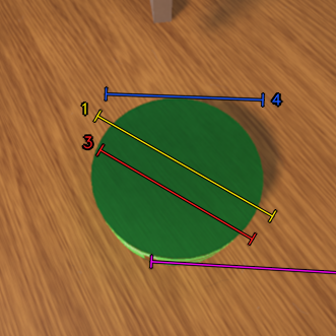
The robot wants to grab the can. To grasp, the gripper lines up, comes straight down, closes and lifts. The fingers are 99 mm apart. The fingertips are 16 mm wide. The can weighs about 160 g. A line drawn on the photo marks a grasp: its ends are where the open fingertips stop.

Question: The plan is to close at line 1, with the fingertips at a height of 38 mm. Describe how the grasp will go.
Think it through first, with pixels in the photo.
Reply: Open fingertips: [97, 116] and [272, 216]
Way in: clear.
Between the pads: nothing. They close 3 mm short of it.
Answer: The fingers miss it, and close on air.
